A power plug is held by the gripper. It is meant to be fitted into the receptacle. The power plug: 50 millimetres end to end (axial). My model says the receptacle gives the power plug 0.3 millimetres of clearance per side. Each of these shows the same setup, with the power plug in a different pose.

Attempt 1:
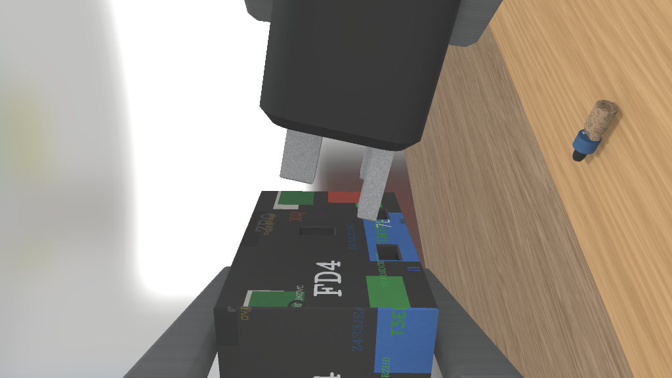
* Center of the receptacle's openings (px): (346,230)
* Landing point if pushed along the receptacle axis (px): (327,236)

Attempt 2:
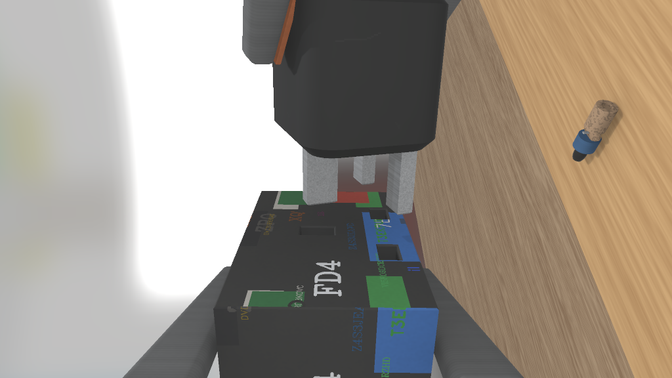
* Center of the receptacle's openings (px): (346,230)
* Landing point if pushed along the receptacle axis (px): (346,221)

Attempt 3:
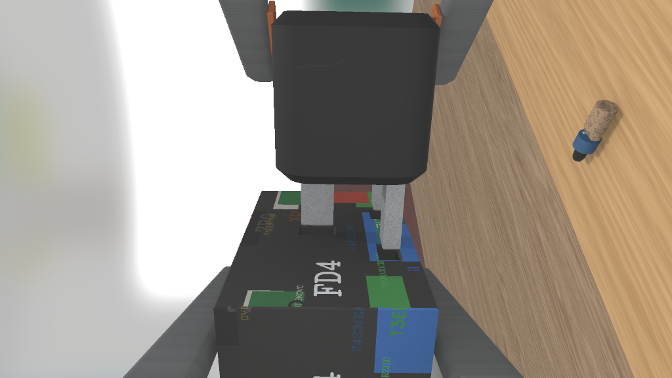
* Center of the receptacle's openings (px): (346,230)
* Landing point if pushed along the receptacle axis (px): (346,230)

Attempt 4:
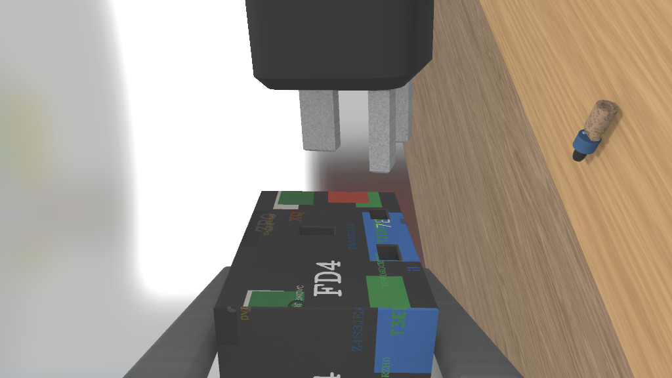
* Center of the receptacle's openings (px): (346,230)
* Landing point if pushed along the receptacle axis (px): (349,236)

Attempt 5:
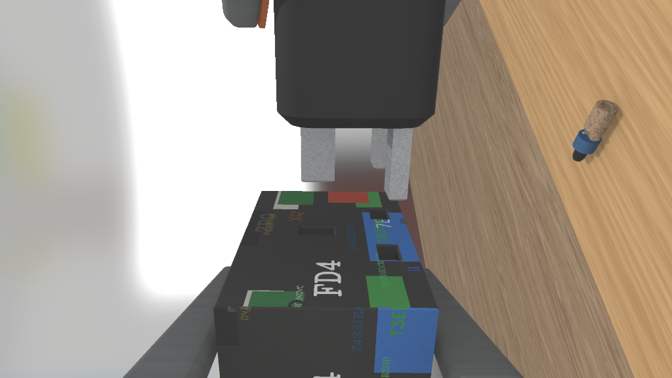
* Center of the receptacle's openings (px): (346,230)
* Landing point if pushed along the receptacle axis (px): (346,230)

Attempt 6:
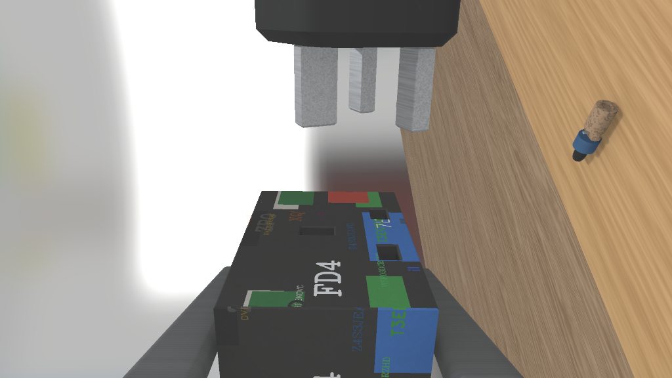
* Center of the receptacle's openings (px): (346,230)
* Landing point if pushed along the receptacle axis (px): (343,240)

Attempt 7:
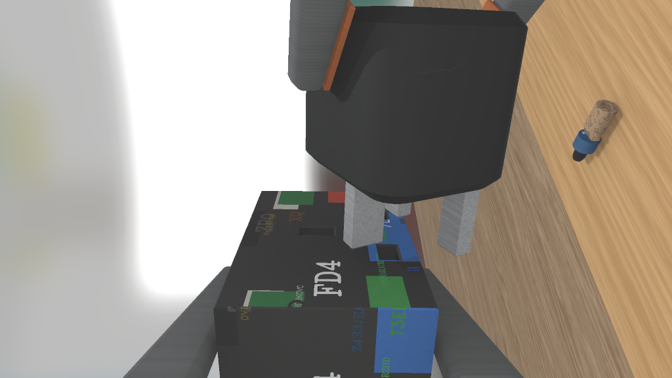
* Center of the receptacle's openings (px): (346,230)
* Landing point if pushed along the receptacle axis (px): (389,247)
